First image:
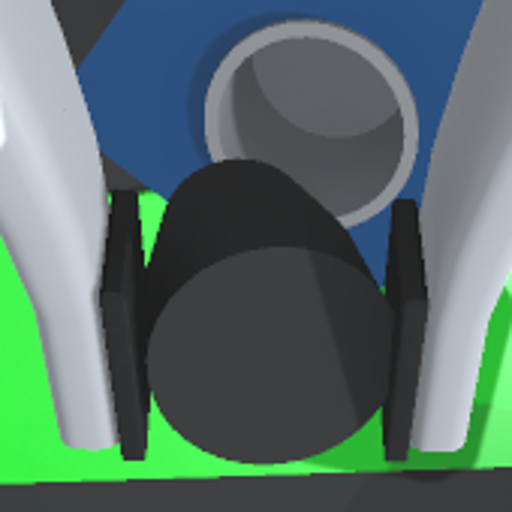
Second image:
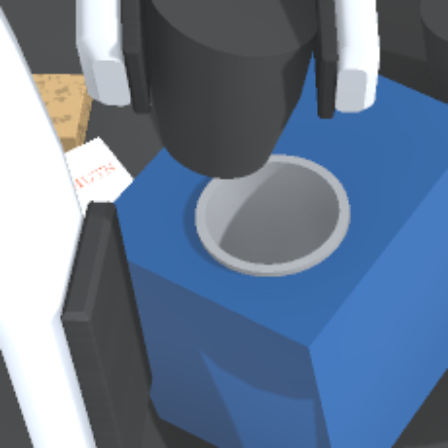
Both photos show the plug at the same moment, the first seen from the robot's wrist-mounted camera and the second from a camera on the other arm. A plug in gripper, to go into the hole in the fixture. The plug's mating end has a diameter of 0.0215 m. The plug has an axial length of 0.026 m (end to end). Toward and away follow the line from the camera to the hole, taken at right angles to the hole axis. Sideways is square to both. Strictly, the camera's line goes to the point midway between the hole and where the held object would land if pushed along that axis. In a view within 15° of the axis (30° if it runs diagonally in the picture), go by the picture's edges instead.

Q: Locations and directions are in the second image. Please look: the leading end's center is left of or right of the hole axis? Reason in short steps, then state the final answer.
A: Leading end at (216, 137), hole at (272, 212)
Gap along the axis ≈ 20.5 mm
Pushed straight in, it lands at (241, 230)
Its miss has a component of 34.9 px left
Scale that way ≈ 6.19 px/mm
Offset = 34.9 / 6.19 = 5.6 mm
=> Left
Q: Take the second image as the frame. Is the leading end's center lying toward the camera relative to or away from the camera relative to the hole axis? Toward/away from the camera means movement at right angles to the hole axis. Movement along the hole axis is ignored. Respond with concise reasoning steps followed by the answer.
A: The second image: leading end at (216, 137), hole at (272, 212)
The first image: leading end at (238, 232), hole at (311, 132)
Let g be the gap along the axis, d the offset away from the second image's camera, and s the offset to the right in the second image
s ≈ -5.6 mm
In the second image it looks 11.9 mm out along the axis: 0.67 g + 0.74 d + 0.01 s = 11.9
In the first image it looks 12.0 mm out along the axis: 0.39 g - 0.85 d - 0.36 s = 12.0
Solving: g = 20.5 mm, d = -2.4 mm
=> Toward
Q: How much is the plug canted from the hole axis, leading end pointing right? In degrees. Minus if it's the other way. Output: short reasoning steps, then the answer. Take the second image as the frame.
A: Leading end at (216, 137)
20 mm back along its center line: (231, 30)
If it were straight, that would be at (187, 28)
The difference has a component of 42.3 px right
At about 7.5 px/mm, that's 42.3 / 7.5 = 5.6 mm
Its tail end leans asin(5.6 / 20) = 16° that way, so its leading end points left
=> -16
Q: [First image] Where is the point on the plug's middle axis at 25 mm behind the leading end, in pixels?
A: (274, 357)
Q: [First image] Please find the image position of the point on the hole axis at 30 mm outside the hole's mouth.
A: (276, 250)
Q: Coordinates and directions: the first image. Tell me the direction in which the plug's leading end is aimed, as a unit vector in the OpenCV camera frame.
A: [-0.24, -0.62, 0.74]
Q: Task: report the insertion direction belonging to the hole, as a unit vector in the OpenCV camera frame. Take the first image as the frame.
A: [0.04, -0.63, 0.78]
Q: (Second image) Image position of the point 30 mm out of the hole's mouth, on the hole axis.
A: (239, 69)
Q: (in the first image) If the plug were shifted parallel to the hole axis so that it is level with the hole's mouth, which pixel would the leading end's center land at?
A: (266, 154)
